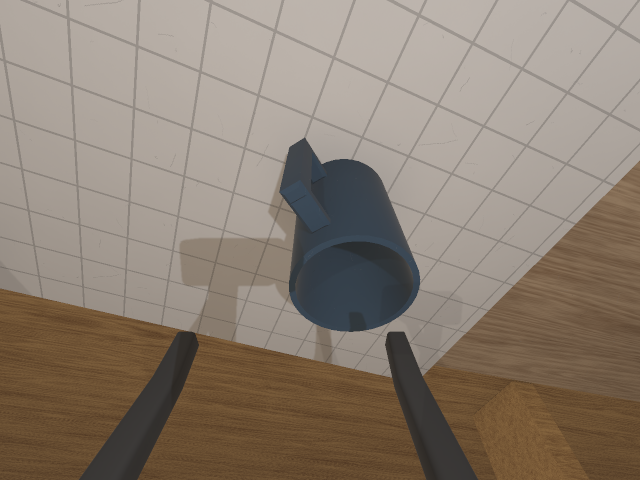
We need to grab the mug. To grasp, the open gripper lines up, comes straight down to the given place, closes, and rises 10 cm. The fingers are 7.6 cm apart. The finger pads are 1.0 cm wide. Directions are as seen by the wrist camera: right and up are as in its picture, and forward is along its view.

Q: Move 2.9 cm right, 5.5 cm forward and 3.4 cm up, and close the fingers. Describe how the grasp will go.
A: It's held firmly, and lifts cleanly.
